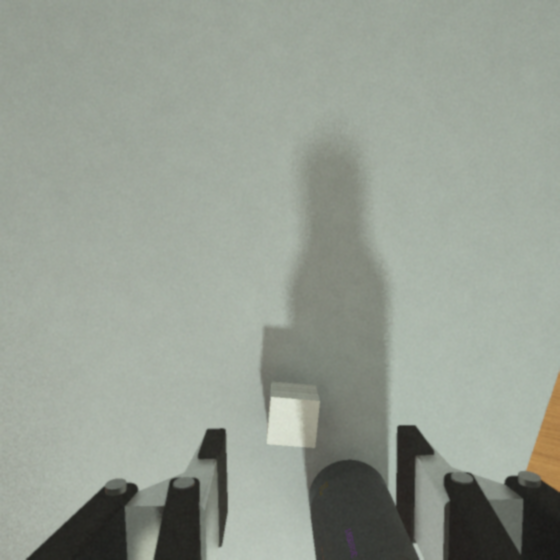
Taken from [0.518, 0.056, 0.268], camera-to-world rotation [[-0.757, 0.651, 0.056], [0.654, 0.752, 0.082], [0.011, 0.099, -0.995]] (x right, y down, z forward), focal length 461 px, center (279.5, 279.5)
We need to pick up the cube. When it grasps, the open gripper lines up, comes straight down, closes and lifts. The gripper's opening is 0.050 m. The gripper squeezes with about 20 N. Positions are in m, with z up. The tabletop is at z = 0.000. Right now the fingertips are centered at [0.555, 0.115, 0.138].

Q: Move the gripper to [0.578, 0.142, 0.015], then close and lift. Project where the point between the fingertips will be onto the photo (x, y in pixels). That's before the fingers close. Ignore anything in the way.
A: [295, 418]

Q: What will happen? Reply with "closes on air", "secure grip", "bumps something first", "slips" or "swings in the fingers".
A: secure grip

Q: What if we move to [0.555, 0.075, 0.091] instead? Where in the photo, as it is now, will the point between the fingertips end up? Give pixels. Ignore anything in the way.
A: [235, 333]

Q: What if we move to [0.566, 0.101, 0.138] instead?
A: [253, 456]
